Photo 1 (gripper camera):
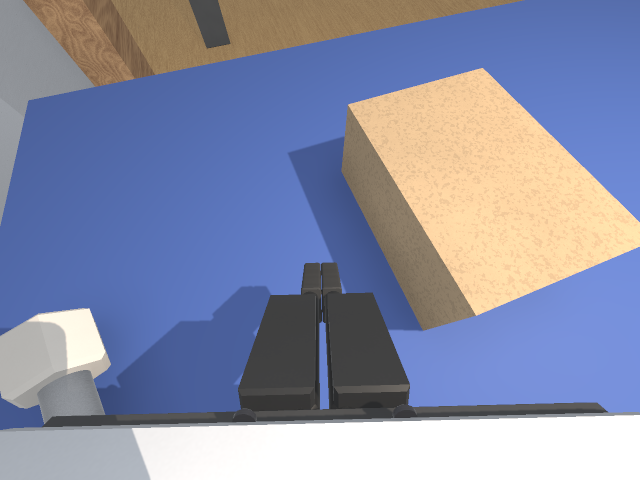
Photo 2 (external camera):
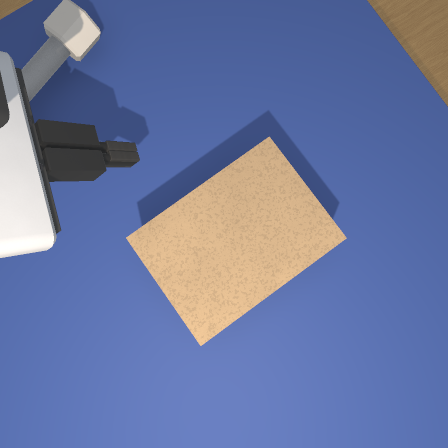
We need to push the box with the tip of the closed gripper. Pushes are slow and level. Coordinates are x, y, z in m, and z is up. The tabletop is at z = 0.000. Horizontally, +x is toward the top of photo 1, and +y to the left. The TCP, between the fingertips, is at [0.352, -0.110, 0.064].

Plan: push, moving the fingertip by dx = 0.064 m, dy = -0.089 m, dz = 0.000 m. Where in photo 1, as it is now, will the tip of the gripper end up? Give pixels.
[458, 181]

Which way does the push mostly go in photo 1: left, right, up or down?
right

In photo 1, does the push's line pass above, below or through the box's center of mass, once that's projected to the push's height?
Through it

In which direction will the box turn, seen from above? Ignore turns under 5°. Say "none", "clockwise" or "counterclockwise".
none

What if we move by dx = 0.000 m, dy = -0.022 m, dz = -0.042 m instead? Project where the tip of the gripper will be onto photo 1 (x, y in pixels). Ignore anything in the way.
[353, 294]
